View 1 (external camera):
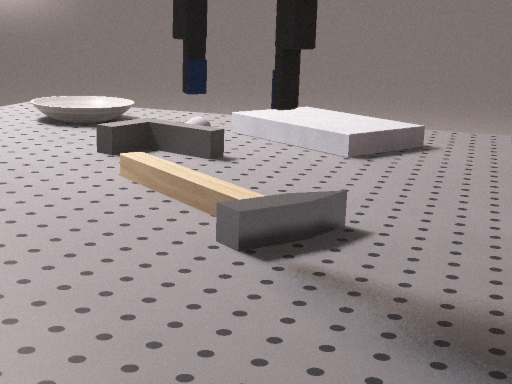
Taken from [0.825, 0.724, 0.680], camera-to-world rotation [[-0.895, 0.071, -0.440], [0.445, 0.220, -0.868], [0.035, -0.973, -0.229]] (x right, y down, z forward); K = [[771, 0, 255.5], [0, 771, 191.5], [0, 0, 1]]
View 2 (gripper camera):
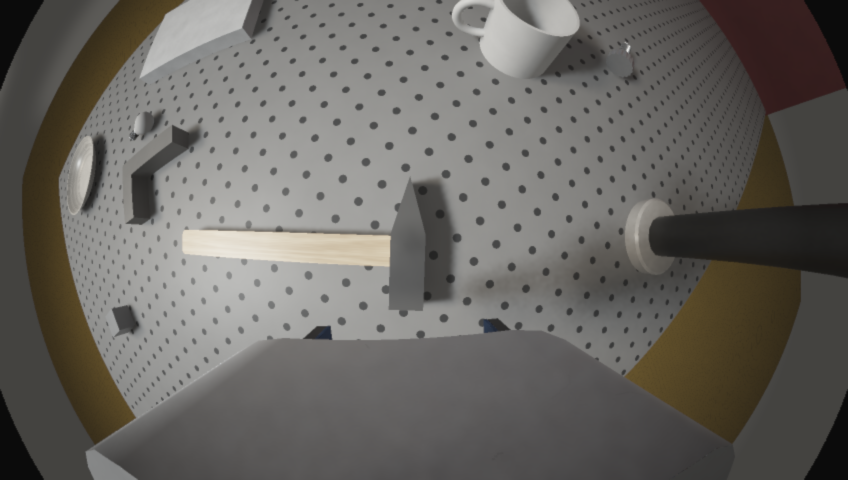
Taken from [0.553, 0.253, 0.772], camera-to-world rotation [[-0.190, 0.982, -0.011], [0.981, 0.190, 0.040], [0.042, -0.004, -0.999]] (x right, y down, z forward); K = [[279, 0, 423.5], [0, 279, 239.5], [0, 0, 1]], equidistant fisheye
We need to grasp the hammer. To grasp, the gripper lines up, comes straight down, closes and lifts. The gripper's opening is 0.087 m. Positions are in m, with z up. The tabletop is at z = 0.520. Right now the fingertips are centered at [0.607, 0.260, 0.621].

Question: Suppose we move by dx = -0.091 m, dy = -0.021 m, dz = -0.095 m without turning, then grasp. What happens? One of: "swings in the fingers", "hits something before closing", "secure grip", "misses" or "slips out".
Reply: swings in the fingers

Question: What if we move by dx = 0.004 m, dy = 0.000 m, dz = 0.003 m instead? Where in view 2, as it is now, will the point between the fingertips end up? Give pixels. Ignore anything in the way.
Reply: [405, 345]

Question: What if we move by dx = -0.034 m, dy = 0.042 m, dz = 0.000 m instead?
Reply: [491, 291]
